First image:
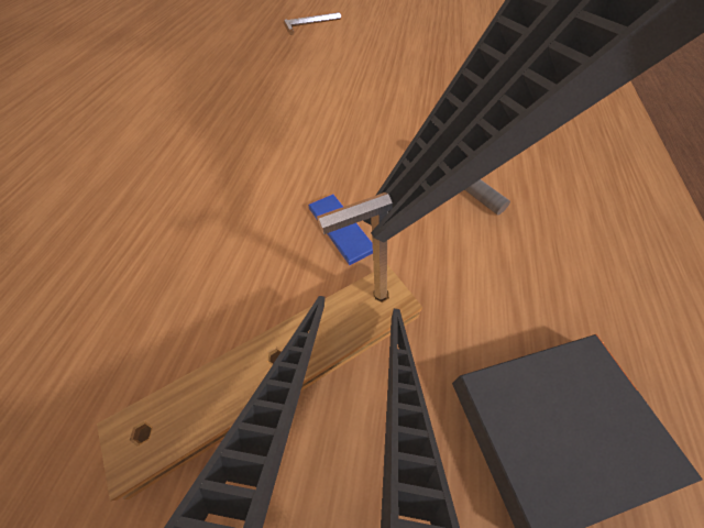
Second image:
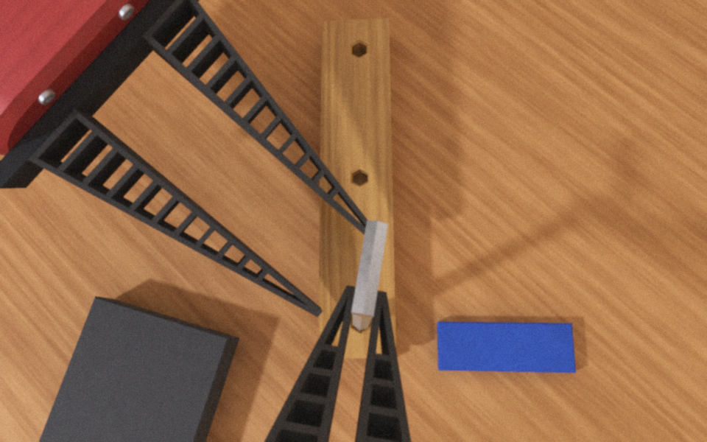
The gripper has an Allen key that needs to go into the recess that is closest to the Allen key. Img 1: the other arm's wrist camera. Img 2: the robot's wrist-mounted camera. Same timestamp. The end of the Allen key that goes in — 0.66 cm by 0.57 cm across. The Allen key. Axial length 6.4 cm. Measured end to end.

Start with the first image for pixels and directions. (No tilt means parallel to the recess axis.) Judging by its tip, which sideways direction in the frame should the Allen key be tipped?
Left

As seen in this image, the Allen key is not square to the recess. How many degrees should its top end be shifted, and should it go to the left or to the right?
5 degrees, to the right

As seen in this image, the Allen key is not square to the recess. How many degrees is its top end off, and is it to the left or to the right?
5 degrees, to the left

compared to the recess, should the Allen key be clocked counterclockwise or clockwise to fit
counterclockwise
